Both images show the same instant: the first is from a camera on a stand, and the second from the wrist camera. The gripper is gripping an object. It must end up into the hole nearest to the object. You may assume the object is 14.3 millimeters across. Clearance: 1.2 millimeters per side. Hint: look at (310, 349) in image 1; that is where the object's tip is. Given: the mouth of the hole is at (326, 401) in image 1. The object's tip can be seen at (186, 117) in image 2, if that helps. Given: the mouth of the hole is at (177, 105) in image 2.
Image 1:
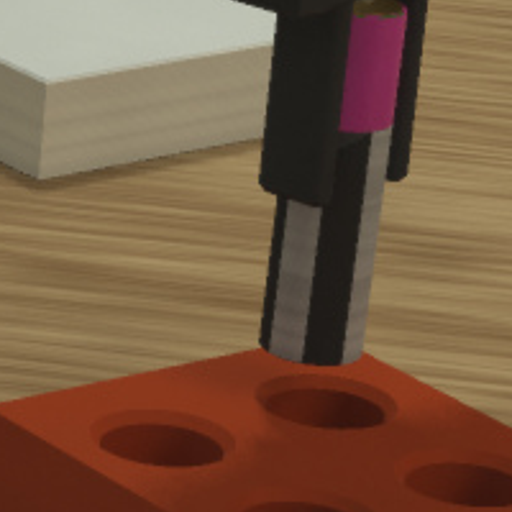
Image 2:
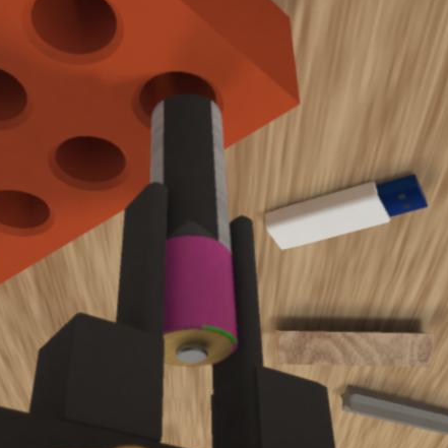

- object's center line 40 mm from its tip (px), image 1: (346, 72)
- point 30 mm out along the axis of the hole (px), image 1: (348, 196)
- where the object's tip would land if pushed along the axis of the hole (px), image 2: (187, 95)
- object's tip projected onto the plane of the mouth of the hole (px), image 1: (305, 393)

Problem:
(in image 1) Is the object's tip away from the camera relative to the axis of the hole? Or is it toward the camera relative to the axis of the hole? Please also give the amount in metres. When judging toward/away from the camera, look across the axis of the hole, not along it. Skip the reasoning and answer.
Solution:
away, 0.002 m

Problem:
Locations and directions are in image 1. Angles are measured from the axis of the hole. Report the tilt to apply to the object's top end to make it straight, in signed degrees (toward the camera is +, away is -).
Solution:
+3°

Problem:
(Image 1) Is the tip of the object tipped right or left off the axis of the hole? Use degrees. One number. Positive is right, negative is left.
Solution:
-1

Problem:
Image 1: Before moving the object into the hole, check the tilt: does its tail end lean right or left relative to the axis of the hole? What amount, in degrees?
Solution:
right, 1 degree
